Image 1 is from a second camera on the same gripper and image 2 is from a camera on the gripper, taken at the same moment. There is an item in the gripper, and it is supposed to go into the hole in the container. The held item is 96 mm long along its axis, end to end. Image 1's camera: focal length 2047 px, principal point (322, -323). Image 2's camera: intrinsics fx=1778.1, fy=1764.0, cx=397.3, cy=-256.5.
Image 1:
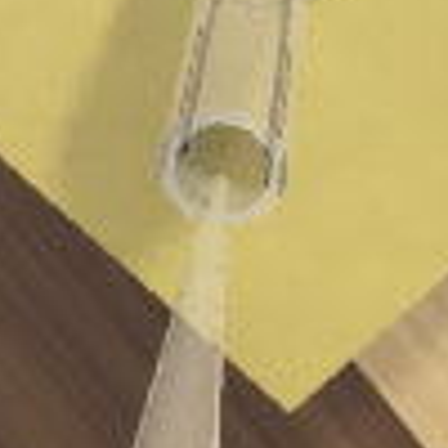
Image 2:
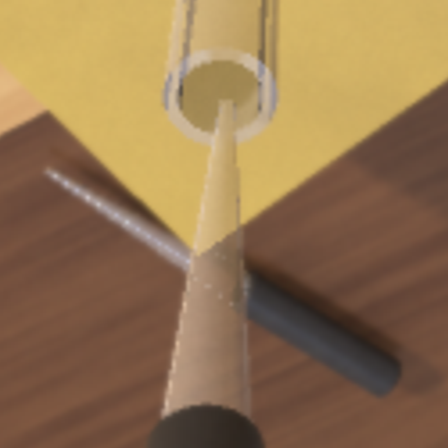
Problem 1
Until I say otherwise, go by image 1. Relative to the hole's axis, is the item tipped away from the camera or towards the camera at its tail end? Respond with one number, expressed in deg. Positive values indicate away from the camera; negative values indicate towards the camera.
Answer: 0
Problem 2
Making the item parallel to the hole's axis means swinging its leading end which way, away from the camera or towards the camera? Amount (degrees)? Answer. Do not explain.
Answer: 0°
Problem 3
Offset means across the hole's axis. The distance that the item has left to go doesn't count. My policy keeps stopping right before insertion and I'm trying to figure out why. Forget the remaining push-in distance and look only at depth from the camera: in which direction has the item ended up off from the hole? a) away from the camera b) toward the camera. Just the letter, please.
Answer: a
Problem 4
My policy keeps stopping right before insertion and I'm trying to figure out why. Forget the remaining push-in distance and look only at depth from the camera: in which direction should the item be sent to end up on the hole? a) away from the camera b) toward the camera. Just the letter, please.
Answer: b
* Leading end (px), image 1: (220, 182)
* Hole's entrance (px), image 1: (223, 168)
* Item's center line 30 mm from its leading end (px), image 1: (190, 360)
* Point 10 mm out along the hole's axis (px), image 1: (214, 220)
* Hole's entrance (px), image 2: (220, 97)
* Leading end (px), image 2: (226, 105)
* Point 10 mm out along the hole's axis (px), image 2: (216, 147)
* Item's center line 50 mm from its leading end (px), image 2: (206, 422)
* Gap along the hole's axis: 1.4 mm
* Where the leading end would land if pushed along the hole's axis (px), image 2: (227, 98)
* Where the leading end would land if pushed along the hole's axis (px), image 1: (221, 175)
